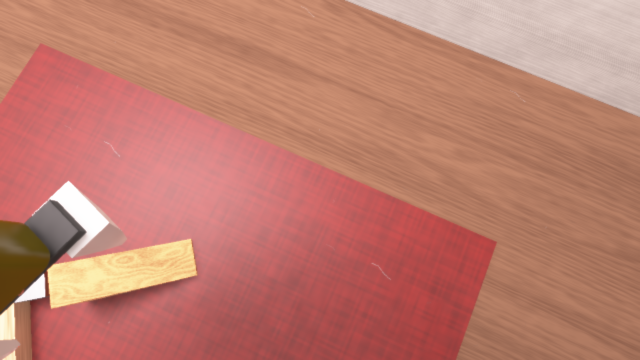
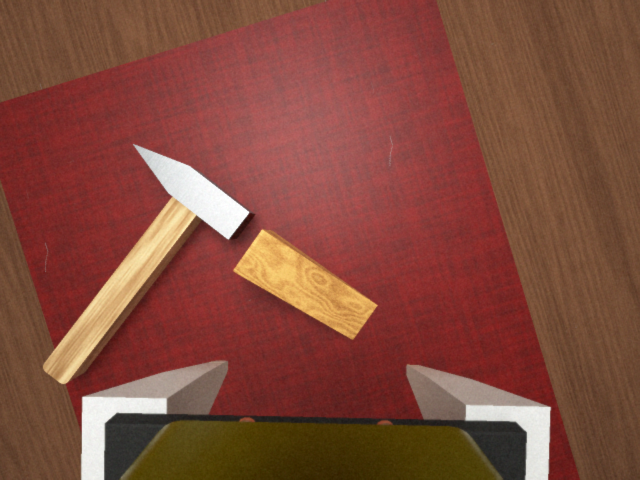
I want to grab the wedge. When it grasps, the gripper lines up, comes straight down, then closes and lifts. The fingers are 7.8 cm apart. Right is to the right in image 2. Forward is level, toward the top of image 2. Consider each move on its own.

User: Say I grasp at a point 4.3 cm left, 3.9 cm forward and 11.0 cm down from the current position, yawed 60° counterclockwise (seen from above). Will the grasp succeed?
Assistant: Yes.

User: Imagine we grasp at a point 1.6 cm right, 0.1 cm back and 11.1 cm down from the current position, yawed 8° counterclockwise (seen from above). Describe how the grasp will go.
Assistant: It slips out of the fingers as they lift.

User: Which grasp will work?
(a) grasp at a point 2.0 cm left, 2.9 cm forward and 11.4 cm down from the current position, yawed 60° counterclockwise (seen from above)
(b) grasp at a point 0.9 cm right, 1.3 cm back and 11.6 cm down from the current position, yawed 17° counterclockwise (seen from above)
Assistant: (a)

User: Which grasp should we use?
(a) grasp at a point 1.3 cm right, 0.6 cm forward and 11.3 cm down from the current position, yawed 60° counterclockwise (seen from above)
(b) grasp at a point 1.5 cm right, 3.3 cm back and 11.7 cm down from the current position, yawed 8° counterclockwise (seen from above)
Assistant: (a)

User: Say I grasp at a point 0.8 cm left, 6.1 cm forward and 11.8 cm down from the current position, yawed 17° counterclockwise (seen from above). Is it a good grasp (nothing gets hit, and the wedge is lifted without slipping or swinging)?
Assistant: No.

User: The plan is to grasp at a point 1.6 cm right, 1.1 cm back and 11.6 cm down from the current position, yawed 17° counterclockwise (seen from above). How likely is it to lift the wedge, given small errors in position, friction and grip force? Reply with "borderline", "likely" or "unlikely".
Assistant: unlikely

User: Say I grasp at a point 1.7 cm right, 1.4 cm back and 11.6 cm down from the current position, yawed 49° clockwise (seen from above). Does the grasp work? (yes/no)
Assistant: no

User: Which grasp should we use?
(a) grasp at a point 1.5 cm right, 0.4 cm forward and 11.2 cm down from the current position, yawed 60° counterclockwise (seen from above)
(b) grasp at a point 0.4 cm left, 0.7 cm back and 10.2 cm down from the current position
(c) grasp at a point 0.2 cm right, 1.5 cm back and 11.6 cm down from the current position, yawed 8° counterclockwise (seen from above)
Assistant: (a)
